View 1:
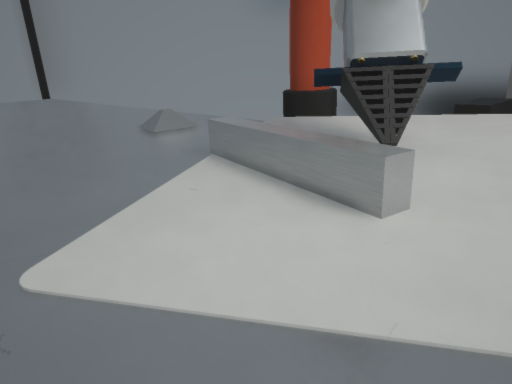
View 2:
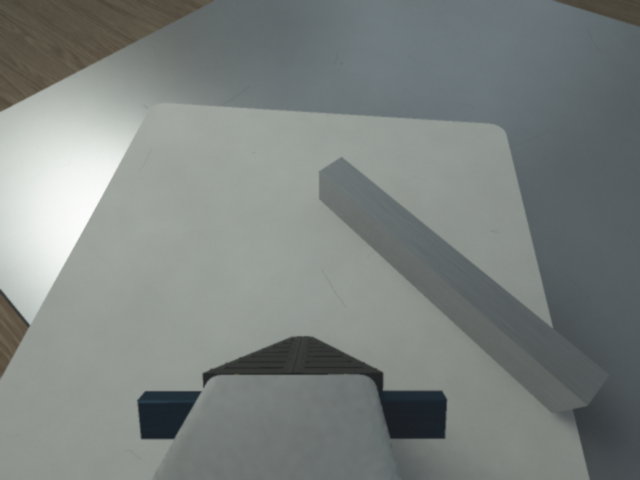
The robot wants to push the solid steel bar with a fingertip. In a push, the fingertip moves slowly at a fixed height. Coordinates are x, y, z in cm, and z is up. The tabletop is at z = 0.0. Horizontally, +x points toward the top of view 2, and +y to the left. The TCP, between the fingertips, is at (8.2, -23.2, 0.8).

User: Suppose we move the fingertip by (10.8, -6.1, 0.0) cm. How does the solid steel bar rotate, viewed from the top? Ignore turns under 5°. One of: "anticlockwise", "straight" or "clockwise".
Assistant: clockwise

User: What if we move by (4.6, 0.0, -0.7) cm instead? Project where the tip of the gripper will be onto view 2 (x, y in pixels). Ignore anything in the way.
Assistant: (305, 262)
